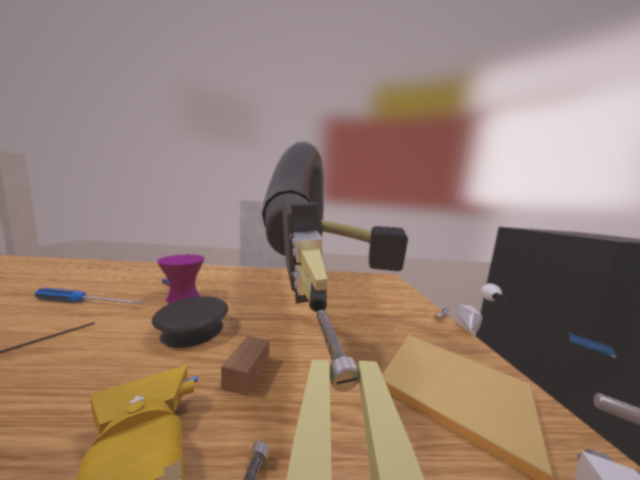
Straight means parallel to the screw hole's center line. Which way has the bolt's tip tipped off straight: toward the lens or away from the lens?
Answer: Away from the lens, by 5.7°.
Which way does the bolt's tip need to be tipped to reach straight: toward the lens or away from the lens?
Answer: Toward the lens, by 5.7°.
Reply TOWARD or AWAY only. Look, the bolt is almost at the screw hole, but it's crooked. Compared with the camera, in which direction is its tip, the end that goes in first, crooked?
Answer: AWAY
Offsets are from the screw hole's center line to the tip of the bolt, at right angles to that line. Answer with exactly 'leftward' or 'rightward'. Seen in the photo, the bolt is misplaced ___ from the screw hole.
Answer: rightward
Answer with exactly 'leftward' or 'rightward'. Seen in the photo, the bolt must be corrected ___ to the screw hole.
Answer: leftward
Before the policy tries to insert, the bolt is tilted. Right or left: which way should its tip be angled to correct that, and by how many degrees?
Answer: Right, 14.2 degrees
